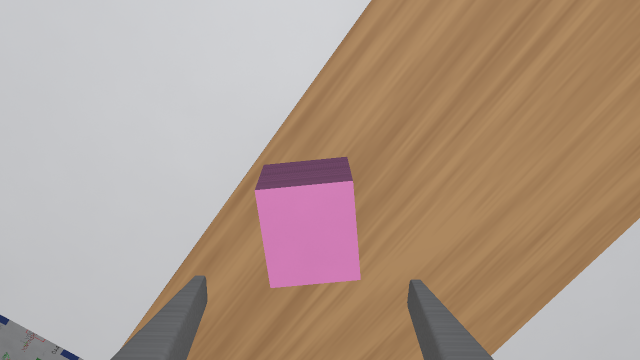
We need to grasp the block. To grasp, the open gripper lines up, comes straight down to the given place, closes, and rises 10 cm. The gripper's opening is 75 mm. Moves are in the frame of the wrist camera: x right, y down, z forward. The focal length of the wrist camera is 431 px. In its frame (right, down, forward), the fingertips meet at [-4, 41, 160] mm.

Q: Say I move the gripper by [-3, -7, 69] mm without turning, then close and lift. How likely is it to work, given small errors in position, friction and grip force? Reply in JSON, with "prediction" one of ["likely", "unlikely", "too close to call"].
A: {"prediction": "too close to call"}

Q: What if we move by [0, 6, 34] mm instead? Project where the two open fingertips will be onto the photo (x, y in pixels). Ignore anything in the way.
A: [226, 281] and [392, 284]

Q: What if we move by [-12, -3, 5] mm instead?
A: [178, 276] and [374, 279]
